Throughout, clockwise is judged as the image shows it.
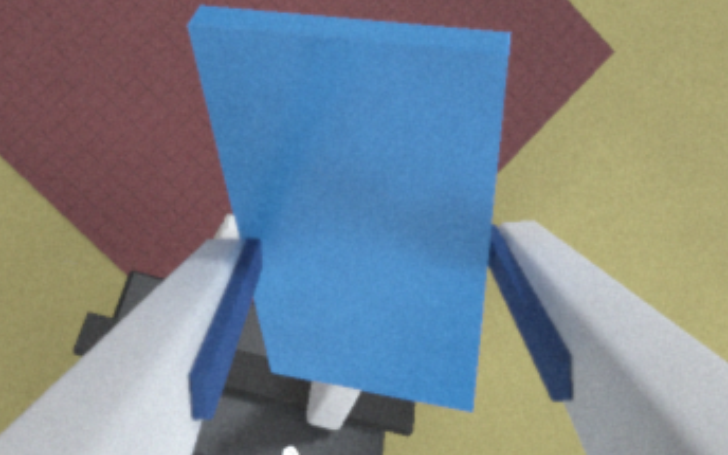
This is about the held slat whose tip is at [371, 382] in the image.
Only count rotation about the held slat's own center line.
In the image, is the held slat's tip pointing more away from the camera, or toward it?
away

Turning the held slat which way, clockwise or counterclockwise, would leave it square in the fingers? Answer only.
counterclockwise

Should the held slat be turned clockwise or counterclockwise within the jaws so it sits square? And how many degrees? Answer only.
counterclockwise, 15 degrees
